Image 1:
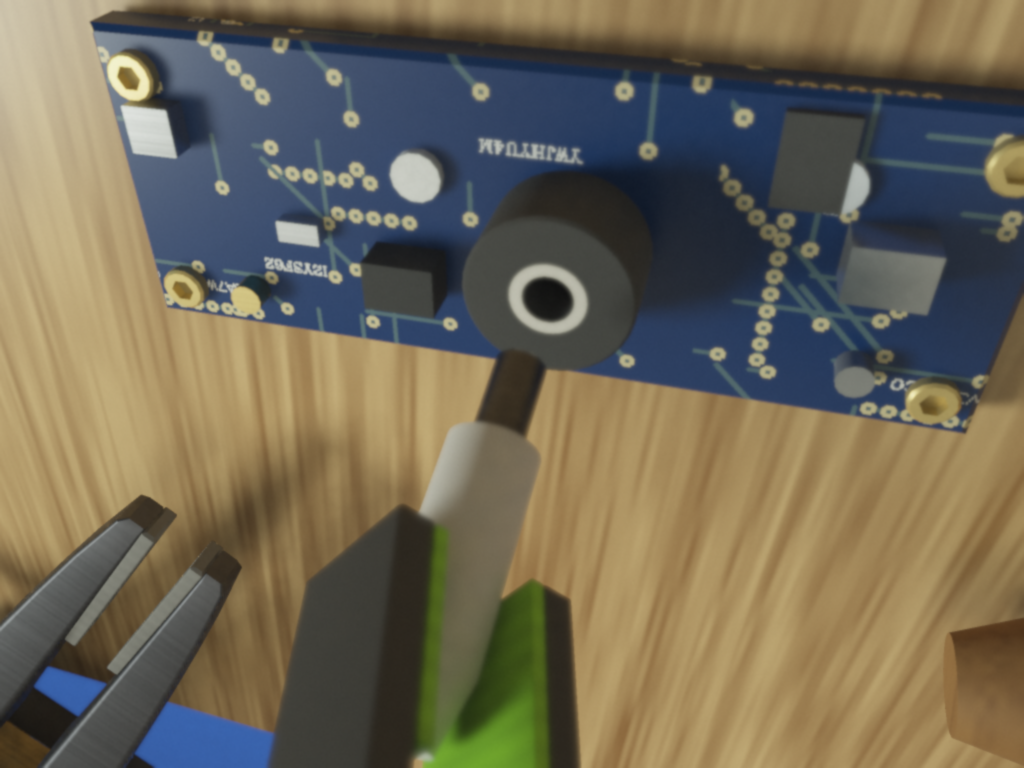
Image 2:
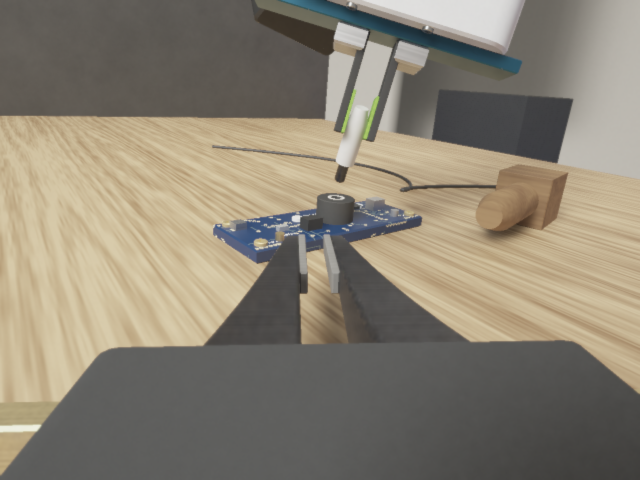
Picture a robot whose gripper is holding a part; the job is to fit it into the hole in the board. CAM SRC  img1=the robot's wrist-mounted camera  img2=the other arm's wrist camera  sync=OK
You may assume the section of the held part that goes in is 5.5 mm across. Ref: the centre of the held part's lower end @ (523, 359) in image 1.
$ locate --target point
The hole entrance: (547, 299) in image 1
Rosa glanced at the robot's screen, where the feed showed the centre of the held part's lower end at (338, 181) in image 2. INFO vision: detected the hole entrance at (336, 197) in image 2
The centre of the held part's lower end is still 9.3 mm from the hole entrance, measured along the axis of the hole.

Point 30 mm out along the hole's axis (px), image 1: (470, 482)
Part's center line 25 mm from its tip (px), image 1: (451, 580)
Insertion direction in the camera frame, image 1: [0.25, -0.59, 0.76]
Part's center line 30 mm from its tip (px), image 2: (355, 127)
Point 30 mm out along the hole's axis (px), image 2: (340, 139)
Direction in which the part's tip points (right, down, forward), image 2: [-0.25, 0.78, 0.57]
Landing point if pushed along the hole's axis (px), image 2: (337, 198)
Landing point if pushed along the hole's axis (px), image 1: (543, 312)

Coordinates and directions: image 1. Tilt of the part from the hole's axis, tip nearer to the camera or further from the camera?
Nearer

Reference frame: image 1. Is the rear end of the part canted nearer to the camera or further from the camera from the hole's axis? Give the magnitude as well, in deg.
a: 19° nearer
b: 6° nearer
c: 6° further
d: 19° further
d

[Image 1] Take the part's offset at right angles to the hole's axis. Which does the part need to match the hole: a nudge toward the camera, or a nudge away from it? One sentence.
It needs a nudge toward the camera.

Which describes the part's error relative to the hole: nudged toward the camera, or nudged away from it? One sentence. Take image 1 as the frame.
It's nudged away from the camera.
